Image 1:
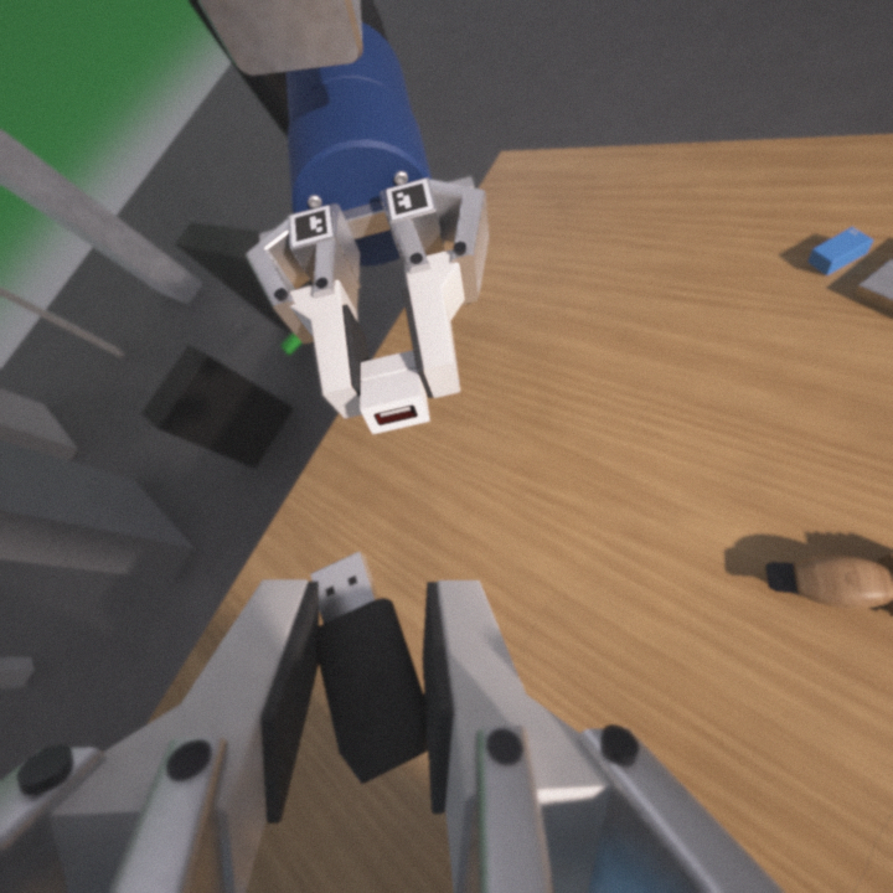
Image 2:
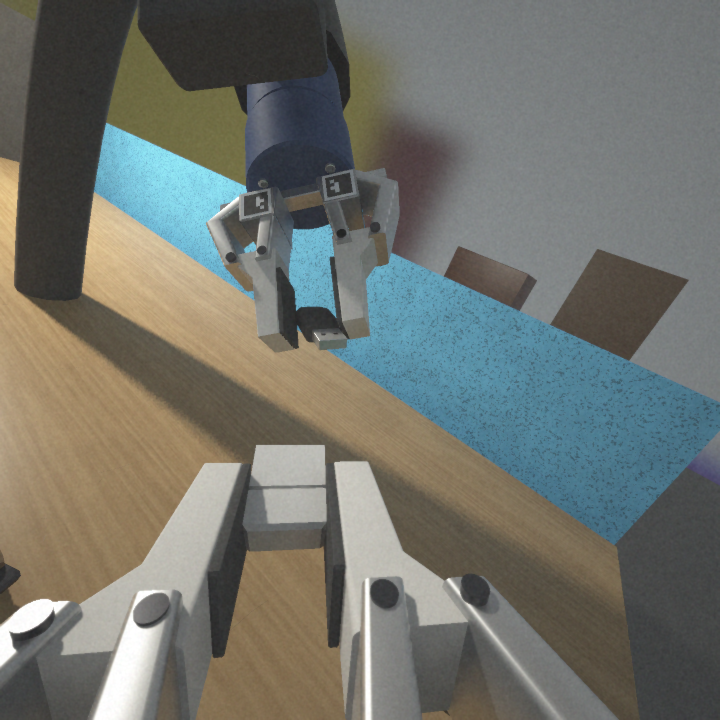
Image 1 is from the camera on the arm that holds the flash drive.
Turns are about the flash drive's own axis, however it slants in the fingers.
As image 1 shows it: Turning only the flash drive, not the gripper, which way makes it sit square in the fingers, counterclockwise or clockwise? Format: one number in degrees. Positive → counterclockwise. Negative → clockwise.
-17

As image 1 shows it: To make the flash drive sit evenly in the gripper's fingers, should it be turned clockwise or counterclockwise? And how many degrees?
clockwise, 17°

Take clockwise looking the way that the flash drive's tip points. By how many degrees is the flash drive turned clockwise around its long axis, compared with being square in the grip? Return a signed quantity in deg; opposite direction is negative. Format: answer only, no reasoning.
-17
